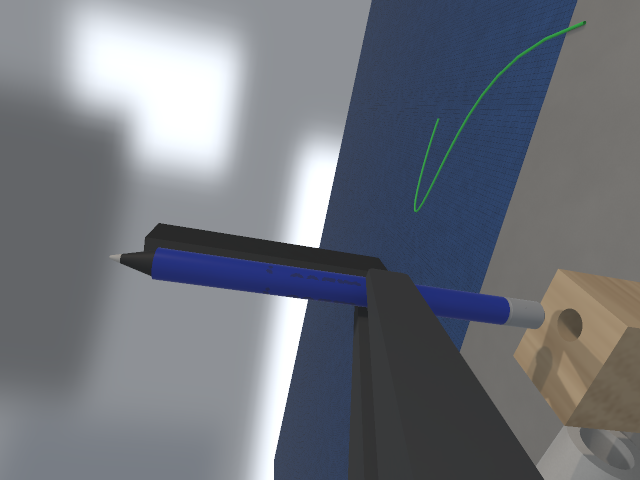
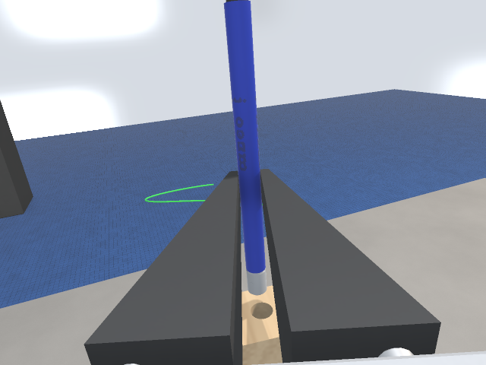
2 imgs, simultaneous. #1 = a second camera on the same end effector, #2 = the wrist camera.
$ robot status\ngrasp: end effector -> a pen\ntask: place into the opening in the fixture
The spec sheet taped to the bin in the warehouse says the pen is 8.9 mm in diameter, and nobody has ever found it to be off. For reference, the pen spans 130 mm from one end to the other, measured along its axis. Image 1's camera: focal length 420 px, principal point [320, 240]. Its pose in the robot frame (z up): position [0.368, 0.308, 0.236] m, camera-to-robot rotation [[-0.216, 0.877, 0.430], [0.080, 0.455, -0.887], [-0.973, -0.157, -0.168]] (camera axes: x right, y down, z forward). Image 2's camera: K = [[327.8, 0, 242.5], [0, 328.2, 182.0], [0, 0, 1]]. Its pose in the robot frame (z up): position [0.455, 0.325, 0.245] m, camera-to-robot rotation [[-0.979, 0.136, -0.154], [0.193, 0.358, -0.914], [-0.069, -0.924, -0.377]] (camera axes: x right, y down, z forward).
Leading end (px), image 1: [537, 315]
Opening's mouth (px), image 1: [569, 324]
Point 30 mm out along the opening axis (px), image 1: [483, 312]
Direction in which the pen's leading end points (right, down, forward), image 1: [0.97, 0.15, 0.17]
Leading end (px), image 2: [257, 290]
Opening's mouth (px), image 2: [261, 310]
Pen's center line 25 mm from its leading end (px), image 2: [254, 244]
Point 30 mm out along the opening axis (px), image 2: [258, 256]
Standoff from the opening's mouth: 8.8 mm
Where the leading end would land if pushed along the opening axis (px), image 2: [258, 305]
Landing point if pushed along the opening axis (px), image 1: [561, 319]
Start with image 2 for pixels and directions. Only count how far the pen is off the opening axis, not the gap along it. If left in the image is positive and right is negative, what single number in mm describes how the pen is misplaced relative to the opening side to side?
+1.4 mm
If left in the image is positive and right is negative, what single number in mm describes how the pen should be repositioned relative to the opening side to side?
-1.4 mm
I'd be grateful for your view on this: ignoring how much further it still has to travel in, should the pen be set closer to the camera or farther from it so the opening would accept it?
closer
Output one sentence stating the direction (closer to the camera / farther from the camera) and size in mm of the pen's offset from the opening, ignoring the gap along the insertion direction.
The pen is 3.6 mm farther from the camera.
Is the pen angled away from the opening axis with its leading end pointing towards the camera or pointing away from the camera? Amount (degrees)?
0°
